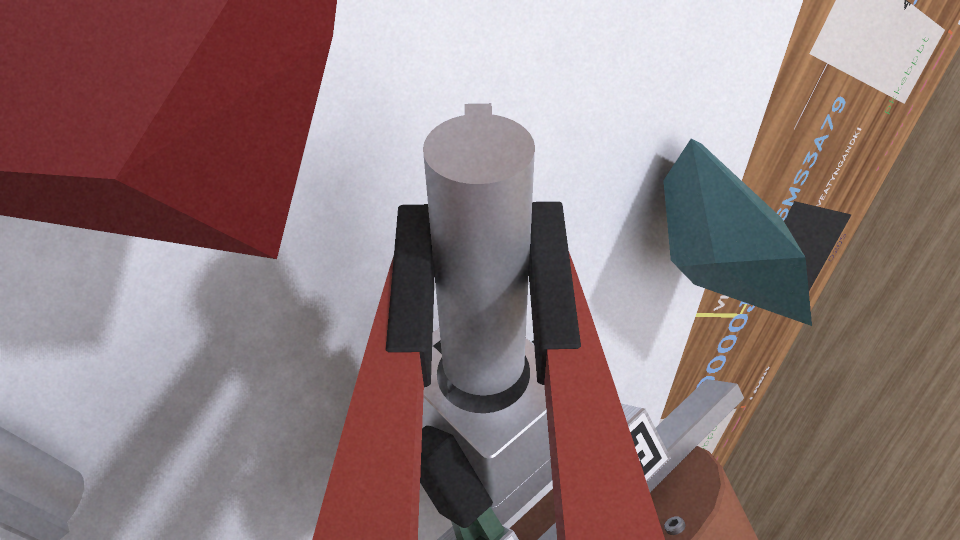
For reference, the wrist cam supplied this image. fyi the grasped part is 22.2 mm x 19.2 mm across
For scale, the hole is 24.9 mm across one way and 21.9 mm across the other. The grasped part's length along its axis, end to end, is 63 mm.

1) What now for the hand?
Twist the grasped part 41° counterclockwise, as seen from its back end. Shift the grasped part 2.1 mm toward the camera. Then push it straight in.
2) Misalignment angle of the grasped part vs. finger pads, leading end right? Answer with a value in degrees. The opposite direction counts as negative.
0
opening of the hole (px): (483, 372)
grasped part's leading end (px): (483, 360)
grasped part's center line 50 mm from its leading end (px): (480, 201)
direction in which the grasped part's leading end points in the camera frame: [0.02, 0.67, 0.74]
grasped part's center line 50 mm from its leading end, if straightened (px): (472, 206)
